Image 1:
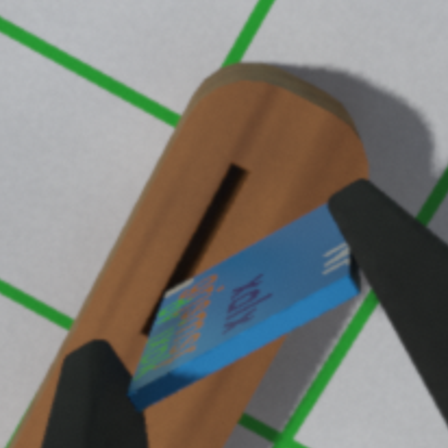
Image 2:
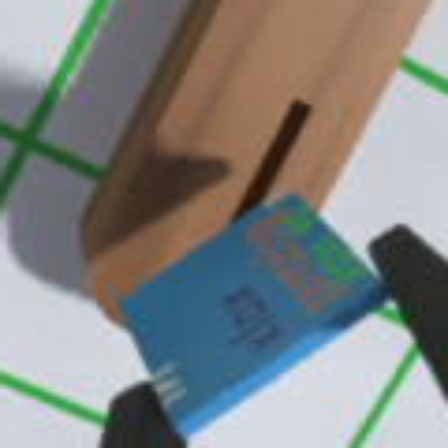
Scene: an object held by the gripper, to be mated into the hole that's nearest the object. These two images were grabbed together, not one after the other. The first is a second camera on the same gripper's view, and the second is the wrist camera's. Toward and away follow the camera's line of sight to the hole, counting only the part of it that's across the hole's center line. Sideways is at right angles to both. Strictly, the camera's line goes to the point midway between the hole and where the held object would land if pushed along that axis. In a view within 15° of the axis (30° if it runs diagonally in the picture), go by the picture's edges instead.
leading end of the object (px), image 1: (260, 249)
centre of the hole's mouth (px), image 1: (194, 254)
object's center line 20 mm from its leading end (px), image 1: (249, 305)
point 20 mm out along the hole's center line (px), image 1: (187, 304)
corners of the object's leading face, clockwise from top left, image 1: (166, 292), (348, 190), (358, 206), (176, 307)
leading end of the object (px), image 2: (206, 249)
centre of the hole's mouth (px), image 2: (257, 191)
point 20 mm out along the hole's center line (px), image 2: (293, 248)
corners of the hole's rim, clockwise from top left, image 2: (294, 99), (312, 107), (219, 281), (202, 273)
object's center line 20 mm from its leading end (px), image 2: (251, 315)
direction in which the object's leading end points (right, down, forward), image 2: [-0.18, -0.32, 0.93]
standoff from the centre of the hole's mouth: 9.8 mm
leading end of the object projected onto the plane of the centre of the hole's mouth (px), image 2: (193, 221)
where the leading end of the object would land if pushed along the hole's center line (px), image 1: (259, 227)
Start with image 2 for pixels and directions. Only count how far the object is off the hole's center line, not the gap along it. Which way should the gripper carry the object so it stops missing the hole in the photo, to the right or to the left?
It should carry it to the right.
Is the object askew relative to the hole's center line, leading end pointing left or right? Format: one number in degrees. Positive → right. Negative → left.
-4
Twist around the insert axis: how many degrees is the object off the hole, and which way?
31°, clockwise
